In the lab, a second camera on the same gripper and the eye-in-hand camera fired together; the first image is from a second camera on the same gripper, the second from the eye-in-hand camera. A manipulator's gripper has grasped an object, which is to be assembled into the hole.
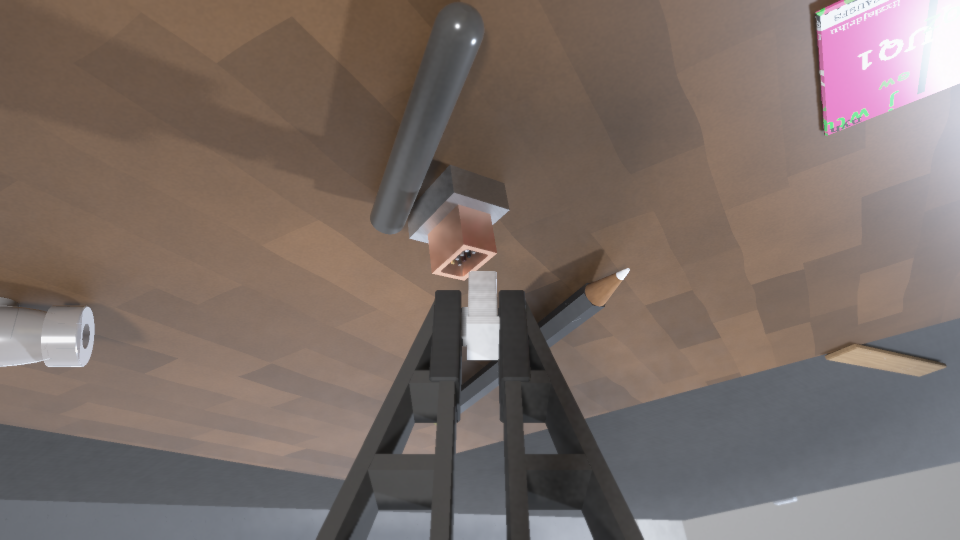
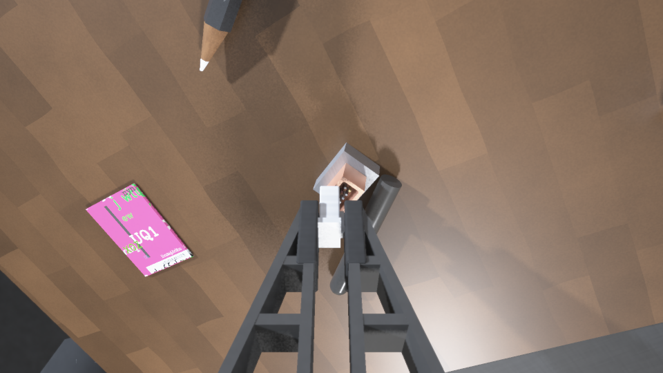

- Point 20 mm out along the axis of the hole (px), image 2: [335, 228]
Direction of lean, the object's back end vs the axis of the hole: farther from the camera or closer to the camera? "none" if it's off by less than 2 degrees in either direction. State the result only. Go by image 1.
Closer
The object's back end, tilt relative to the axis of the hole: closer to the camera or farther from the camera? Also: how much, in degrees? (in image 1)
Closer, 17 degrees
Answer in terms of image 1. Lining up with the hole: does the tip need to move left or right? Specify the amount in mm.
Left, 3.5 mm
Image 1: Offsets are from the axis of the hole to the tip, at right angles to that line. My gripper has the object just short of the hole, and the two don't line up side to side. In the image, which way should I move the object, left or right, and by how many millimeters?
Left, 3.5 mm
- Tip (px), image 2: [329, 196]
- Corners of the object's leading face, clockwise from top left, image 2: [319, 185], [339, 185], [339, 207], [320, 207]
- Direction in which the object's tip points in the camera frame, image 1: [0.00, -0.70, 0.72]
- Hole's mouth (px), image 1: [464, 263]
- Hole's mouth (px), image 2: [342, 197]
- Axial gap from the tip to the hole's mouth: 5.2 mm
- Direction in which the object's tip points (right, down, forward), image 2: [0.00, -0.70, 0.72]
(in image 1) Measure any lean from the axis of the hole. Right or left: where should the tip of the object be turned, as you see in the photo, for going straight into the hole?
left
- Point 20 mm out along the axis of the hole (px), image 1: [474, 340]
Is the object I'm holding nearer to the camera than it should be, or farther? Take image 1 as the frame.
It's farther than it should be.
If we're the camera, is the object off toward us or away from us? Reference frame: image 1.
away from us
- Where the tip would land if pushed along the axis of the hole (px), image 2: [331, 189]
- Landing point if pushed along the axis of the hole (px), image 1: [479, 267]
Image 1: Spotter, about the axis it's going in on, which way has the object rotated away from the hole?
Counterclockwise
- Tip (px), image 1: [482, 286]
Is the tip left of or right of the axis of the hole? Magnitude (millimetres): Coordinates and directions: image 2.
Left, 4.2 mm
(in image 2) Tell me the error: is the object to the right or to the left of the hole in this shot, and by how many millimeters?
To the left, 4.2 millimeters
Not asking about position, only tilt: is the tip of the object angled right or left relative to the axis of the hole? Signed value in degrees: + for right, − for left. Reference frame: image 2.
-10
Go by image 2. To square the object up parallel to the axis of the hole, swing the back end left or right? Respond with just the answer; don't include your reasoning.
Left
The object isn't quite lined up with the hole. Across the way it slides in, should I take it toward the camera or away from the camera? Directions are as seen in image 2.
away
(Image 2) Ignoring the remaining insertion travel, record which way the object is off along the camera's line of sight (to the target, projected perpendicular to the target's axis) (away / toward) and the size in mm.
Toward, 2.0 mm
